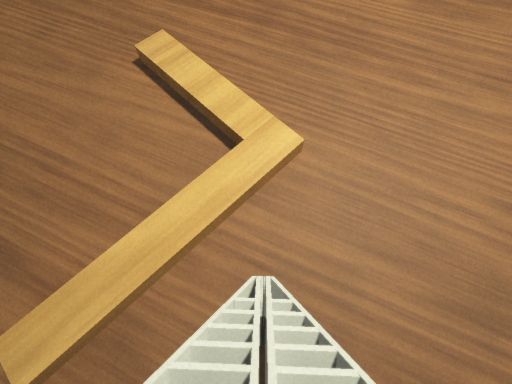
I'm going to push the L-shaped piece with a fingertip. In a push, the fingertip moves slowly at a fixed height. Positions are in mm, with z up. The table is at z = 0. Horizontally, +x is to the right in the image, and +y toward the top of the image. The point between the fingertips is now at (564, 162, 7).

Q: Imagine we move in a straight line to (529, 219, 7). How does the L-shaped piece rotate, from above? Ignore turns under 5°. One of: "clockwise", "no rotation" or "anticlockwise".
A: no rotation

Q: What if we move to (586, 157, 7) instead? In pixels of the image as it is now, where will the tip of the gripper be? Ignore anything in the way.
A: (311, 301)
